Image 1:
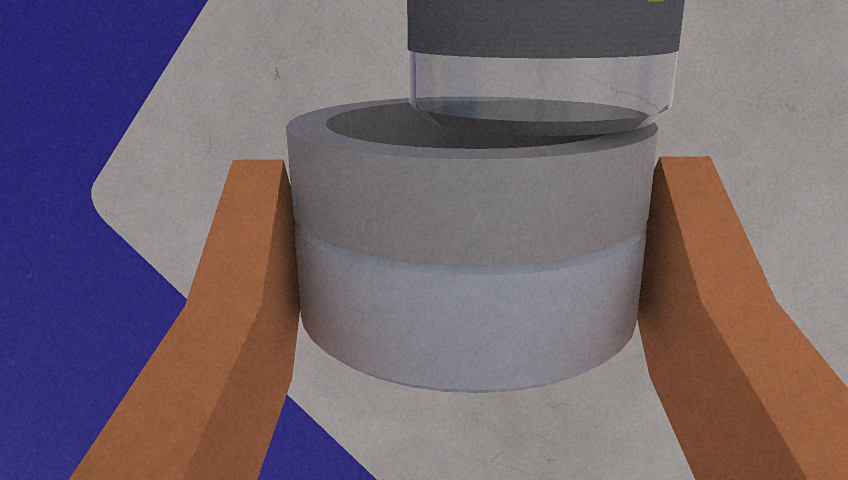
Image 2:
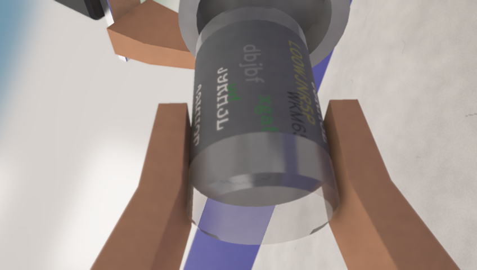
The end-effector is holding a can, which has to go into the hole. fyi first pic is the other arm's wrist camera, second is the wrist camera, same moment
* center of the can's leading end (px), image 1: x=535, y=114
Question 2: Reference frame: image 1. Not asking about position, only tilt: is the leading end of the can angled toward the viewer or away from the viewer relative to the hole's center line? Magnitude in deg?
0 degrees
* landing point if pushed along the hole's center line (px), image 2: x=250, y=46
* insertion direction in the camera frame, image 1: [0.01, 0.94, 0.34]
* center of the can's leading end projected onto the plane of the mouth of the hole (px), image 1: x=535, y=123
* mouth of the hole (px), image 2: x=263, y=23
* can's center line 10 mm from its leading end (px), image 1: x=539, y=40
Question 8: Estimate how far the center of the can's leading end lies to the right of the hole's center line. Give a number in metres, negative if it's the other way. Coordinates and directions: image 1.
+0.010
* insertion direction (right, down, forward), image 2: [-0.03, -0.80, 0.60]
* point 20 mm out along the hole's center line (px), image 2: x=268, y=67
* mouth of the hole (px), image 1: x=468, y=119
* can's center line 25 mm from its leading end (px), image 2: x=255, y=106
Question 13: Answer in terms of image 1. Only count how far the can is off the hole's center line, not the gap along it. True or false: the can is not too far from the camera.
True
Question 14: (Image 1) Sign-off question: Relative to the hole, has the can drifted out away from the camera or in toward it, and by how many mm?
In toward the camera, 3 mm
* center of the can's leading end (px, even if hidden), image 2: x=250, y=49
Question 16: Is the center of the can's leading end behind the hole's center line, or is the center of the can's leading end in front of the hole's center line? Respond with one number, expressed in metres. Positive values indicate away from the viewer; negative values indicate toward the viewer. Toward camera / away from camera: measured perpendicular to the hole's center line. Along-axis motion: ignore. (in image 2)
+0.009
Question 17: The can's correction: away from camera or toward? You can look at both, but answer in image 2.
Toward the camera.
